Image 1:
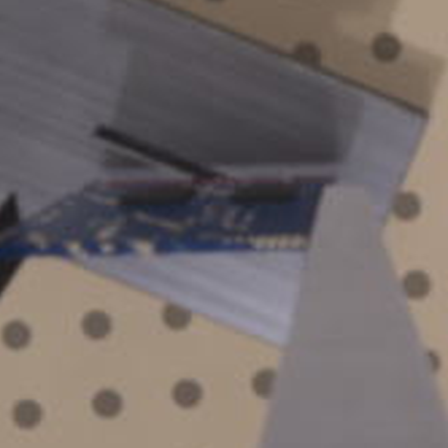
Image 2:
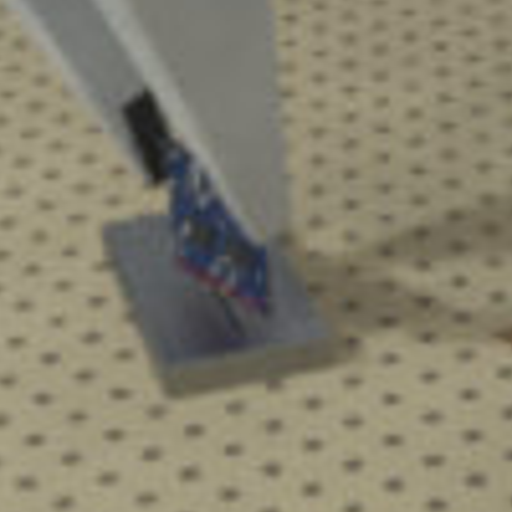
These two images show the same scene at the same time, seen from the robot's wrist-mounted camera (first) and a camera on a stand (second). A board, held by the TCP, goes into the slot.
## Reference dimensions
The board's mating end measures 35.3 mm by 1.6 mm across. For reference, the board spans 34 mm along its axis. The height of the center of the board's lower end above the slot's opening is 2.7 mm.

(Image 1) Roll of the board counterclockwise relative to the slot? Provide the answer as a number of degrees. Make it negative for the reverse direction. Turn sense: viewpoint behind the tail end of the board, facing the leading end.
24
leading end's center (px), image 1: (214, 183)
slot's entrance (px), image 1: (210, 177)
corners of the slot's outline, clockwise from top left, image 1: (98, 125), (326, 218), (321, 230), (93, 137)
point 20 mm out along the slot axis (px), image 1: (174, 209)
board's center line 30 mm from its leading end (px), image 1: (155, 238)
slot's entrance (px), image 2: (221, 298)
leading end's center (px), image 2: (223, 290)
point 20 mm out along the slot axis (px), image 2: (214, 223)
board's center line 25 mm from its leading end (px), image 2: (214, 196)
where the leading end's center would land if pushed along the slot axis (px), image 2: (223, 300)
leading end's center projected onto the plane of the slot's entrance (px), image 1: (218, 179)
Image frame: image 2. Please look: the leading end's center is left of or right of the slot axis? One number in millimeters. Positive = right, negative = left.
0.5
